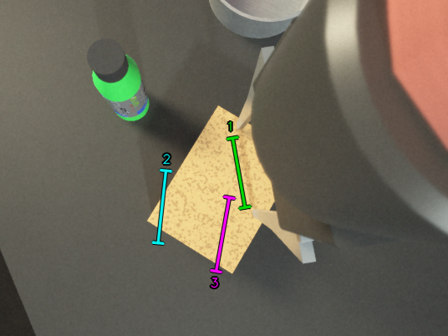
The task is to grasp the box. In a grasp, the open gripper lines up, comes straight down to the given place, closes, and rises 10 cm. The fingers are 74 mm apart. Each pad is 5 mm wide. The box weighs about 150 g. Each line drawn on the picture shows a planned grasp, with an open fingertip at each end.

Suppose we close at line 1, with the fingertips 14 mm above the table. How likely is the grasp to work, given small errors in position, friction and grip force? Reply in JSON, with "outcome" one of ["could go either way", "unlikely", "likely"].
{"outcome": "unlikely"}
